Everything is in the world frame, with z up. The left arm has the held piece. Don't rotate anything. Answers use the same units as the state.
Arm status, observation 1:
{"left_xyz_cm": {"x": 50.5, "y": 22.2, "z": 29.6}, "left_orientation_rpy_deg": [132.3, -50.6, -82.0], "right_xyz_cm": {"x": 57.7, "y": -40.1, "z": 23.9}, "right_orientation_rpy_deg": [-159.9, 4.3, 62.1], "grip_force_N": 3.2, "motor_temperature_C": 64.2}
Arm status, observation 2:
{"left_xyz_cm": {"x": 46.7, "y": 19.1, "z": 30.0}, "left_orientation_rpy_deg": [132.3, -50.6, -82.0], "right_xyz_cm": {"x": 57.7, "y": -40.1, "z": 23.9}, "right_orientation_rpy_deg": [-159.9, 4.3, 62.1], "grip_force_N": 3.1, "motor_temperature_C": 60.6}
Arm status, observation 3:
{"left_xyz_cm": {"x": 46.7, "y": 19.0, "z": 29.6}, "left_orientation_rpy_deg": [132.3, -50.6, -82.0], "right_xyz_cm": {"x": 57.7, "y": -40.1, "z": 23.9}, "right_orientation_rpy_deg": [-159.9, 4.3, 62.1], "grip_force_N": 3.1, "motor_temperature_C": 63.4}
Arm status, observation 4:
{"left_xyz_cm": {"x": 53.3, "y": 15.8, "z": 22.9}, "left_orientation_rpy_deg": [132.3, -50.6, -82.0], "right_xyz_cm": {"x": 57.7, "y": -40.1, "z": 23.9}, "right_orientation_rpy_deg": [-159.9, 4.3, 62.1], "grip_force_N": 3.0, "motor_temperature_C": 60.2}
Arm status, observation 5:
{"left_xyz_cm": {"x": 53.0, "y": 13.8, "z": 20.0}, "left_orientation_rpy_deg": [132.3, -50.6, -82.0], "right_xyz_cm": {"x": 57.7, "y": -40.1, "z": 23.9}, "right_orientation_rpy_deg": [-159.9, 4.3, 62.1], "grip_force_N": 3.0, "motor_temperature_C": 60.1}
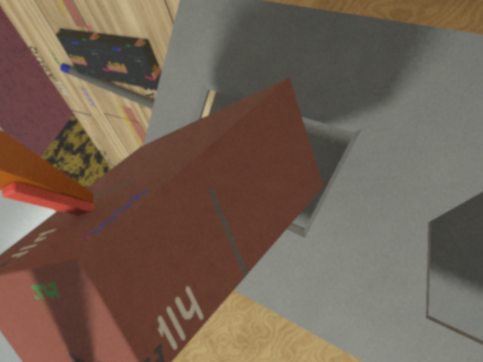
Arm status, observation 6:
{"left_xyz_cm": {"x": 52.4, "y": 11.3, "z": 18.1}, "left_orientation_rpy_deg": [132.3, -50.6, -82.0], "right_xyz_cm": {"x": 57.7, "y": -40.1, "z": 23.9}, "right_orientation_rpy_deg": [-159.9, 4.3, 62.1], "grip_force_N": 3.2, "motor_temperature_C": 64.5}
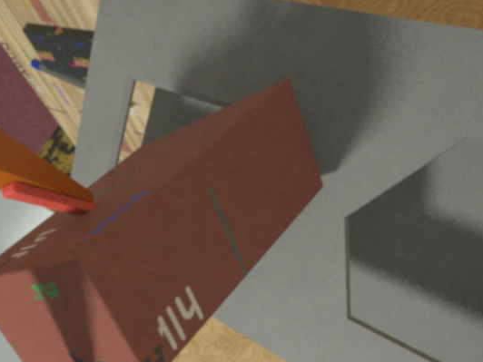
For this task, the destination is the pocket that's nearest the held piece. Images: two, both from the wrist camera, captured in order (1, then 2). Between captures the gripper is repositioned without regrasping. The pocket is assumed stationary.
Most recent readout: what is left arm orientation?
[132.3, -50.6, -82.0]

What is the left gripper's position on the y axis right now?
11.3
